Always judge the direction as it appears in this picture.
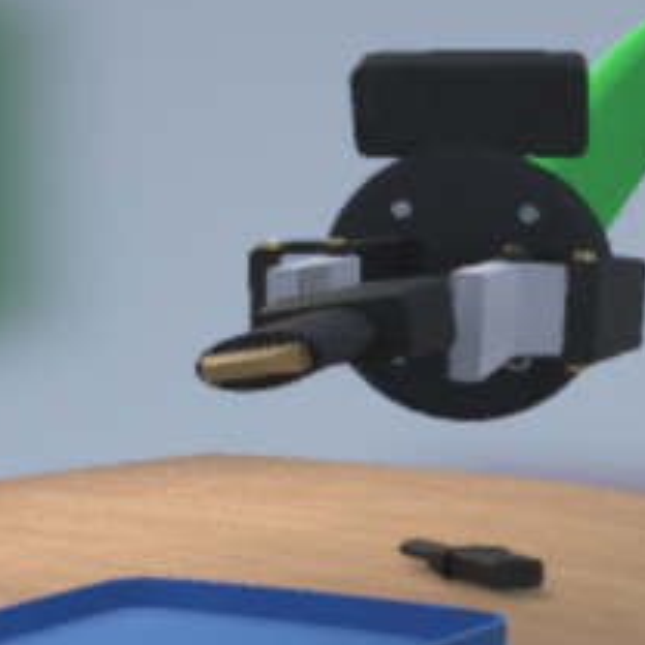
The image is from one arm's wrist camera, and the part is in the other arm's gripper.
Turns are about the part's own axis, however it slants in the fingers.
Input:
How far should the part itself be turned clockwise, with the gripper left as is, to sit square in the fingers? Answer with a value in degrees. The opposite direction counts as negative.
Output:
9
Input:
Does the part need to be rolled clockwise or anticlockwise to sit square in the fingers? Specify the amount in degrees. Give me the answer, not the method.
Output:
9° clockwise
